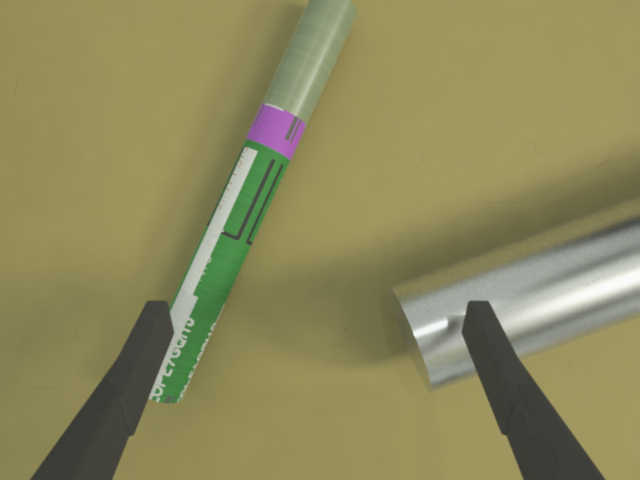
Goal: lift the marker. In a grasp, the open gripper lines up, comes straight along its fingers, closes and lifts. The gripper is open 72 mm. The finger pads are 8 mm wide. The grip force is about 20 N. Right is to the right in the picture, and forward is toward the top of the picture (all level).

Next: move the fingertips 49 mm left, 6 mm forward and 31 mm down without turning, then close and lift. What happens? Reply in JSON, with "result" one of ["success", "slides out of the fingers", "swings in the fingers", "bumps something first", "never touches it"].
{"result": "slides out of the fingers"}

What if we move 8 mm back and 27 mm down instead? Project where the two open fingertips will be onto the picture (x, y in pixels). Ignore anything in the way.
(200, 326) and (435, 326)

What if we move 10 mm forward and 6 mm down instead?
(178, 275) and (457, 275)
